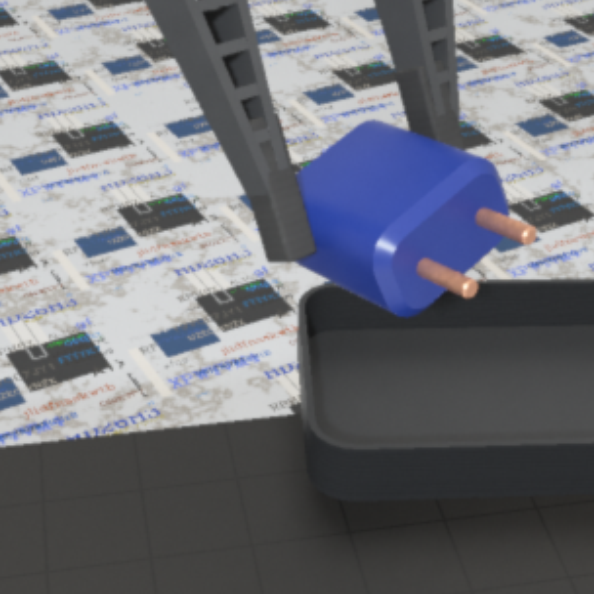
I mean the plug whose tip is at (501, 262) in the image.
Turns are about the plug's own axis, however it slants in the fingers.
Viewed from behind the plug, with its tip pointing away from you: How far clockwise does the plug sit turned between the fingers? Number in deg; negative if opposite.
20
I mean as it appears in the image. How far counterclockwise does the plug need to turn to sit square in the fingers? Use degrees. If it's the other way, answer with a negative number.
-20
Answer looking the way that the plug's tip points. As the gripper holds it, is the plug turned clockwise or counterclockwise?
clockwise
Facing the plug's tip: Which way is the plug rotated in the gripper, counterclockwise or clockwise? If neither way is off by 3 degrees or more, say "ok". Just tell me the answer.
counterclockwise
